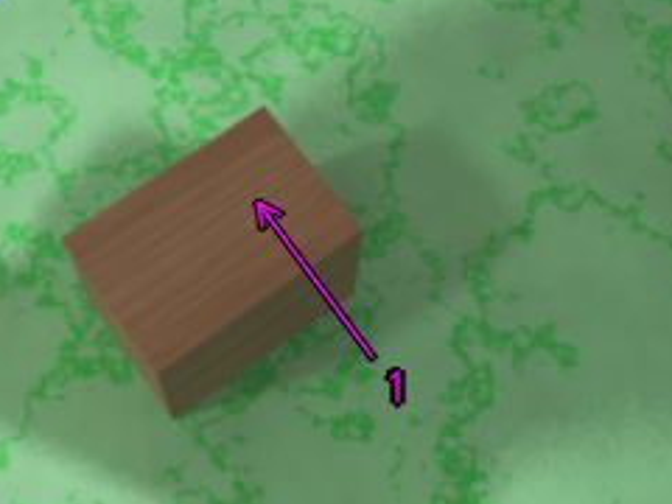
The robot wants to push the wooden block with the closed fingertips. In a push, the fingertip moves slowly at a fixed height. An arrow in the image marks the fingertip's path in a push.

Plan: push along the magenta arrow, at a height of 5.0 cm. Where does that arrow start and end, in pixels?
From (372, 357) to (258, 202)

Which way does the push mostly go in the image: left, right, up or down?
up

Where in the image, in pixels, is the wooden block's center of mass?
(217, 267)

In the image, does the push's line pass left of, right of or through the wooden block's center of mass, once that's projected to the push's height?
Right of it

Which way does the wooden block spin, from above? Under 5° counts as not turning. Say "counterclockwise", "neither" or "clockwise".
counterclockwise
